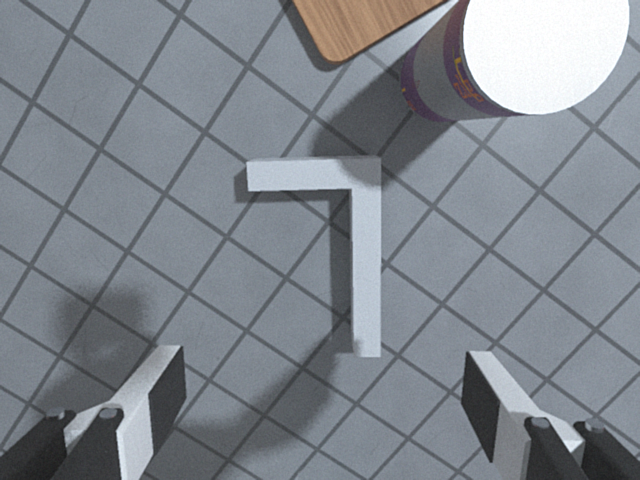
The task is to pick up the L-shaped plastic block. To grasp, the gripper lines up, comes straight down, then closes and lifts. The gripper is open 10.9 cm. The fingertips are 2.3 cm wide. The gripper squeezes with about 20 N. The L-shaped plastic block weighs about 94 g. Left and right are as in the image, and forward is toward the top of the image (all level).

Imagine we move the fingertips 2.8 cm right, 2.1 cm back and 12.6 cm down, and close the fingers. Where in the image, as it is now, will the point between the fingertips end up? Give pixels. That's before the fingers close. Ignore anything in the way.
(366, 303)

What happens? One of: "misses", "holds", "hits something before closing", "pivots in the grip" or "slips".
holds
